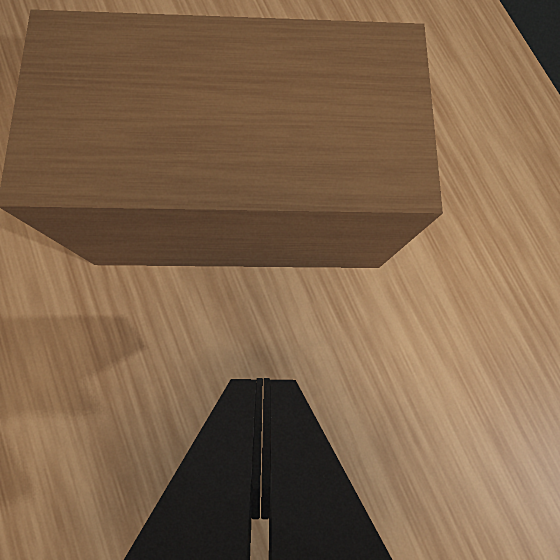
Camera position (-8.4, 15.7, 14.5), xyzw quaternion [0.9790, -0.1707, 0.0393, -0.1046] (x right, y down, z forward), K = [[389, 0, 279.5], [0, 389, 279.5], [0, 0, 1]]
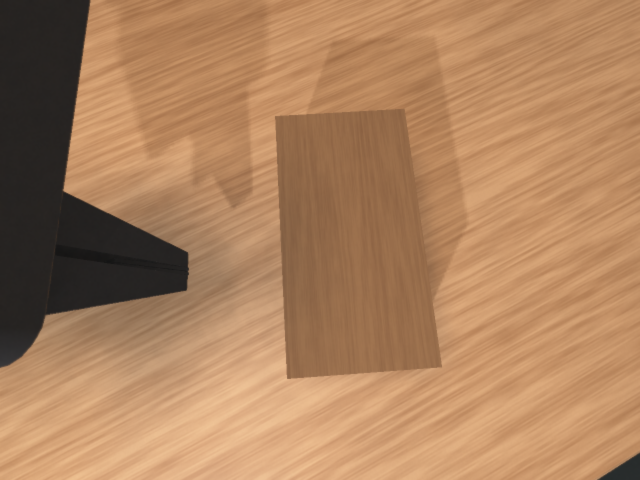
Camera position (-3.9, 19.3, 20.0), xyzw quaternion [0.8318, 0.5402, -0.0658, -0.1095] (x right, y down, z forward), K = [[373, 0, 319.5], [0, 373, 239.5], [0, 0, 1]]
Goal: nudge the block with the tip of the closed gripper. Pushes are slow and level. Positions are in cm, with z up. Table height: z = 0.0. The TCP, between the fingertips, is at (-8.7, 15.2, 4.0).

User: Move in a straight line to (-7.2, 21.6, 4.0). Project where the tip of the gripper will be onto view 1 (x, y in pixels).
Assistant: (237, 160)

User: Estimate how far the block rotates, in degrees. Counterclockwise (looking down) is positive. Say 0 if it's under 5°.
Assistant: 0
